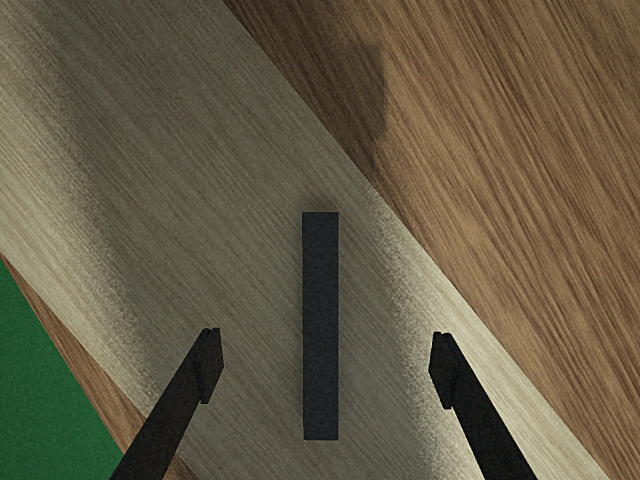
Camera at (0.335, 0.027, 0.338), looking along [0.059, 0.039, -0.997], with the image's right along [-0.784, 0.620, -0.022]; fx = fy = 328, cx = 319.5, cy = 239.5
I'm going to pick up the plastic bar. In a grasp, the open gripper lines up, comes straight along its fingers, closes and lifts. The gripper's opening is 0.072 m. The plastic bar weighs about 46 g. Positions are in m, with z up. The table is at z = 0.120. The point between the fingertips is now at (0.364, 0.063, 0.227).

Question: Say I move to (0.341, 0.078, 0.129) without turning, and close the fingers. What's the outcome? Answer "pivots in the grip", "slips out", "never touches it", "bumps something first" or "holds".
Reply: bumps something first

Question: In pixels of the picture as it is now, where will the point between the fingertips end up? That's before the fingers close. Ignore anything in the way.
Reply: (368, 285)

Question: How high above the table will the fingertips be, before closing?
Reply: 0.009 m

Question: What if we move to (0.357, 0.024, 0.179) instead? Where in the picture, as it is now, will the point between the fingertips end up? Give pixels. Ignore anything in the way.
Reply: (288, 240)

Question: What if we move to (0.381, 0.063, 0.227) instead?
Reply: (286, 379)
